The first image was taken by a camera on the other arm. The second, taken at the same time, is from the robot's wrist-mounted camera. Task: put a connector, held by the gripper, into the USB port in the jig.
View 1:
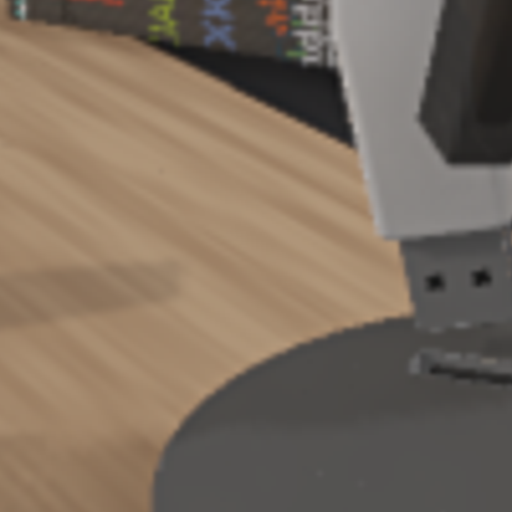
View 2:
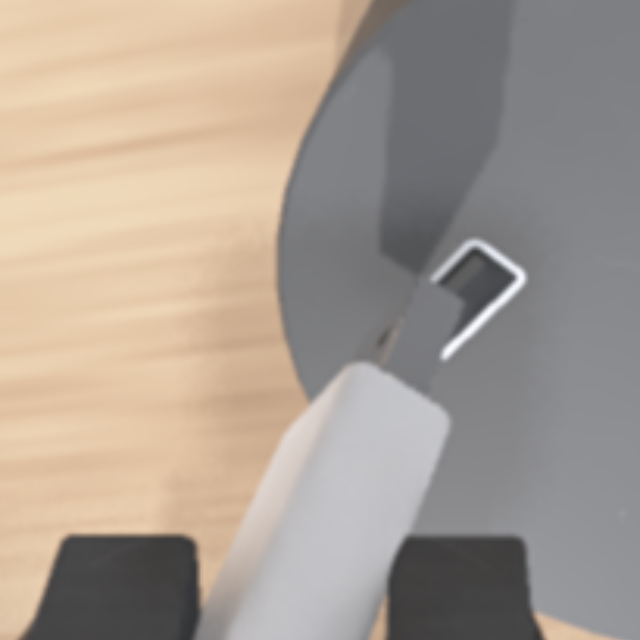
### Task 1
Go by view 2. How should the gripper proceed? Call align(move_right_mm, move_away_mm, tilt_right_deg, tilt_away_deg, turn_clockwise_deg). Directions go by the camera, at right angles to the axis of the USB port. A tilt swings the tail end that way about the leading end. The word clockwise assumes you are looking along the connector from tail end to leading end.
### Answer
align(3.1, 0.4, 4, -11, 5)
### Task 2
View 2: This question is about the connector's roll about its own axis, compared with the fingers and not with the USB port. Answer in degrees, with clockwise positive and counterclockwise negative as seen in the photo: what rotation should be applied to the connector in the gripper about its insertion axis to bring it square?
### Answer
-29°
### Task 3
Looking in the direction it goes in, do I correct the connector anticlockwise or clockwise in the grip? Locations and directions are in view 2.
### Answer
anticlockwise
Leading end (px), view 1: [472, 318]
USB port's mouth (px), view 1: [471, 369]
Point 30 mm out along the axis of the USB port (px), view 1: [476, 113]
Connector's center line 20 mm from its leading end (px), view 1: [437, 150]
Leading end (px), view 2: [411, 320]
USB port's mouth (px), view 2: [454, 302]
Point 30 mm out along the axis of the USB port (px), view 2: [384, 544]
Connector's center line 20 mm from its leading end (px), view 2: [332, 504]
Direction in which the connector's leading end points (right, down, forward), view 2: [0.28, -0.62, 0.73]
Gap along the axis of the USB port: 4.7 mm
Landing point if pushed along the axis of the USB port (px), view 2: [422, 288]
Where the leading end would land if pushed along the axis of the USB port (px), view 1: [471, 356]
